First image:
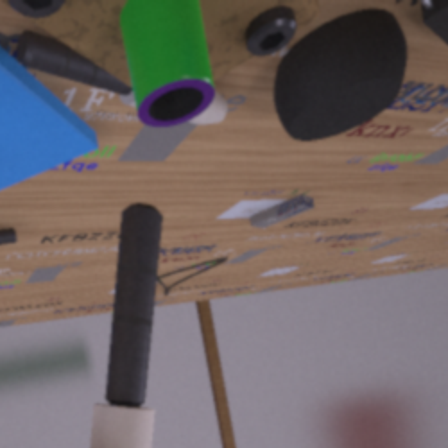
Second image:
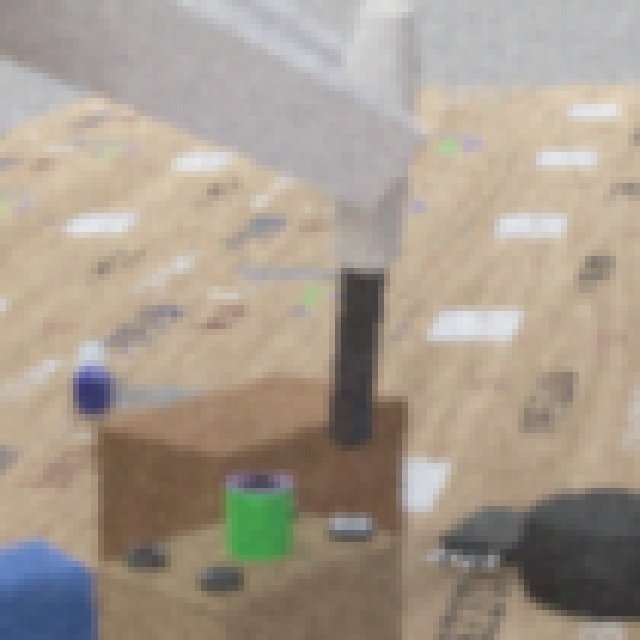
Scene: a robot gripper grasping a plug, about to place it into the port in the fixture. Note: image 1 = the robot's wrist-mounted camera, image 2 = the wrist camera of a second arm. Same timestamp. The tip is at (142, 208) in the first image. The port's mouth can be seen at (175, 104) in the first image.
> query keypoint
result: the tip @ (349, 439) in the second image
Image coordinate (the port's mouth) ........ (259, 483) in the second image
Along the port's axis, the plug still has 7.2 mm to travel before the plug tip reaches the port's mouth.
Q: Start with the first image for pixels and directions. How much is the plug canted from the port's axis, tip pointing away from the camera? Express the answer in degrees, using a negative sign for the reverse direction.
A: +3

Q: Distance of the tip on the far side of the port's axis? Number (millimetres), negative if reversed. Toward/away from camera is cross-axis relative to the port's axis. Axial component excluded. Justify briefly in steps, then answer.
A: The first image: tip at (142, 208), port at (175, 104)
The second image: tip at (349, 439), port at (259, 483)
Let g be the gap along the axis, d the offset away from the first image's camera, and s the offset to the right in the first image
s ≈ -7.0 mm
In the first image it looks 11.4 mm out along the axis: 0.89 g + 0.45 d + 0.02 s = 11.4
In the second image it looks 13.0 mm across the axis (right is positive): 0.94 d - 0.34 s = 13.0
Solving: g = 7.3 mm, d = 11.3 mm
Answer: +11.3

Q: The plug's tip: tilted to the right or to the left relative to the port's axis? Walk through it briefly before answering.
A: Tip at (142, 208)
30 mm back along its center line: (124, 406)
If it were straight, that would be at (180, 403)
The difference has a component of 54.5 px to the left
At about 6.32 px/mm, that's 54.5 / 6.32 = 8.6 mm
Its back end leans asin(8.6 / 30) = 17° that way, so its tip points to the right
Answer: Right
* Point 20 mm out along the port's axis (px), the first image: (205, 267)
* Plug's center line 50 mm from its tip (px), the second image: (377, 115)
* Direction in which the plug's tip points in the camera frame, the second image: [0.04, 0.79, 0.61]
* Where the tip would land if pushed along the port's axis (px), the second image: (348, 487)
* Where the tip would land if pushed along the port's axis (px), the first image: (133, 158)

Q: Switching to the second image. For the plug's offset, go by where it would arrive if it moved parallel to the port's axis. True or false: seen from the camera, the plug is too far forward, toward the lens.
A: True
